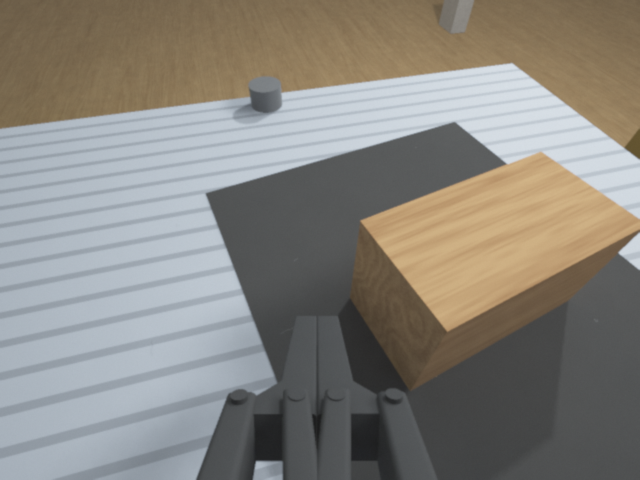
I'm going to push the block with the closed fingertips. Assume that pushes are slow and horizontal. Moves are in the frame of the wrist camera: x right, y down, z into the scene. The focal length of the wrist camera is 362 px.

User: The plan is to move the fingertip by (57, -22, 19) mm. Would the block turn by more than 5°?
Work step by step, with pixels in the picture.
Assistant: The push goes from (316, 332) to (440, 273).
In the picture, it goes mostly right.
The center of mass is at (478, 266). Projected to the push's height, it's at (486, 252).
The push's line passes through the center of mass.
Pushing right, through the center of mass, slides it with almost no turn.
Answer: No
